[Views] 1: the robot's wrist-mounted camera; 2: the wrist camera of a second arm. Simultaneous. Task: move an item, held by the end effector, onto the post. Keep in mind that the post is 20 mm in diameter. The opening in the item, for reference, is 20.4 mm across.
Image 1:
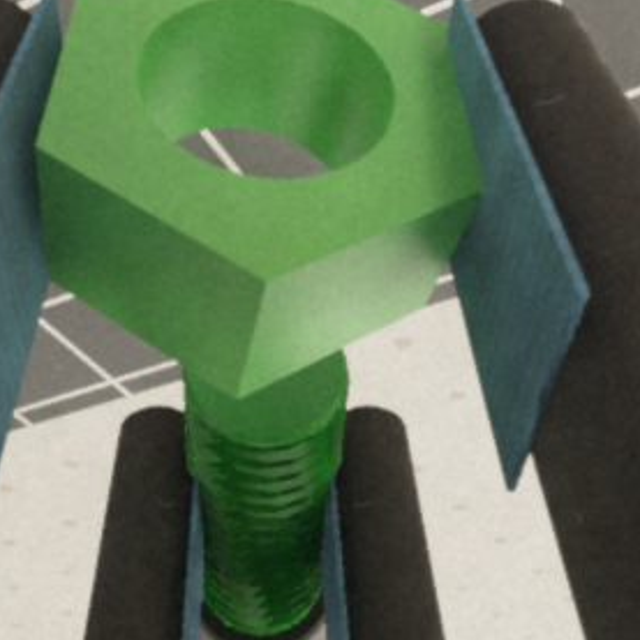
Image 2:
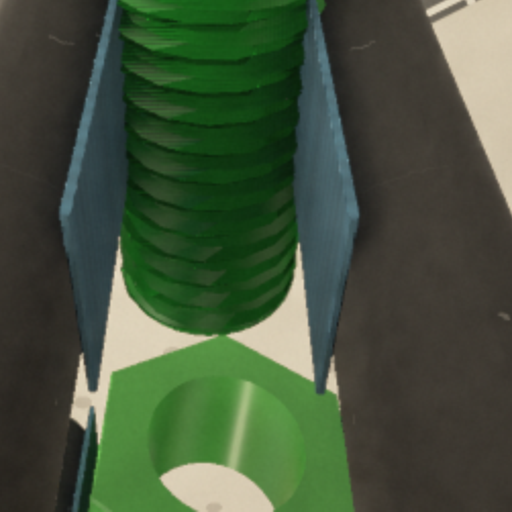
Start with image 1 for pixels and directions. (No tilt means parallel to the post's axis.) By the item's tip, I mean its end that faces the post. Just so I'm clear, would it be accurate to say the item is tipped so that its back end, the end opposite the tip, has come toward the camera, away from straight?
Yes
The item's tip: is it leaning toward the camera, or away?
away
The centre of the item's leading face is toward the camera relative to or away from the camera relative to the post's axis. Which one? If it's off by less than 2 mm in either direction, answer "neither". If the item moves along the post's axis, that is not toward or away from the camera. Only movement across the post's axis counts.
Toward
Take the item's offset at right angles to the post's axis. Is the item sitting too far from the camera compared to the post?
No
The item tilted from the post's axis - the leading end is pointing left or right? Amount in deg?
Left, 7.1°
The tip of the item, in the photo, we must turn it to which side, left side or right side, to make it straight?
right
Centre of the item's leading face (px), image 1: [242, 208]
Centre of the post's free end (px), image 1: [265, 364]
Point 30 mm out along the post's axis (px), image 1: [270, 169]
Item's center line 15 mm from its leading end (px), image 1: [264, 95]
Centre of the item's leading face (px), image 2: [226, 440]
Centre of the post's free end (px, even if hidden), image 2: [209, 266]
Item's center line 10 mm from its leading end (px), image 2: [216, 495]
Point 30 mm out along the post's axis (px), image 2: [206, 427]
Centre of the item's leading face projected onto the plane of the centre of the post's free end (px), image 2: [233, 288]
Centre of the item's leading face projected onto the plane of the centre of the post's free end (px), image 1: [242, 387]
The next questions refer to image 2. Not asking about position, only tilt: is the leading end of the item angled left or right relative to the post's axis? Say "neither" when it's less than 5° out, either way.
Right
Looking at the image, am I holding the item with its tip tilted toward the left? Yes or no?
No
